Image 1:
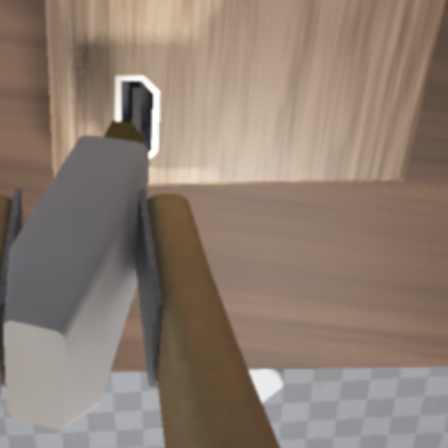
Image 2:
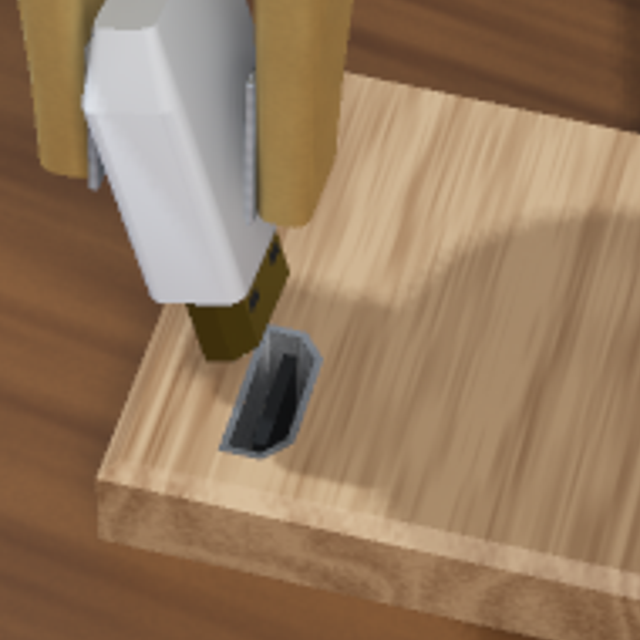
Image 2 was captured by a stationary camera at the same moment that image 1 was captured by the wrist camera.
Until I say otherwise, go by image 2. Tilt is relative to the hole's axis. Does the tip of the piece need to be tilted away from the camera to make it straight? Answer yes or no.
yes
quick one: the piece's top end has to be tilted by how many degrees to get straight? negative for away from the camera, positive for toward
+8°
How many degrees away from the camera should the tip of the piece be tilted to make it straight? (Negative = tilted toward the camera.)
8°
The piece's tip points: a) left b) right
b
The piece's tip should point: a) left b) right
a
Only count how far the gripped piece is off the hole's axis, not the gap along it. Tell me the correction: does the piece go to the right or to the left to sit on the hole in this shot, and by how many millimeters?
To the right, 2.3 millimeters
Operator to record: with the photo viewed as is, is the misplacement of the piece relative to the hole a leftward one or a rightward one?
Leftward
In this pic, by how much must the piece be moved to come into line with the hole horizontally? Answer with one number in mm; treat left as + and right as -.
-2.3 mm
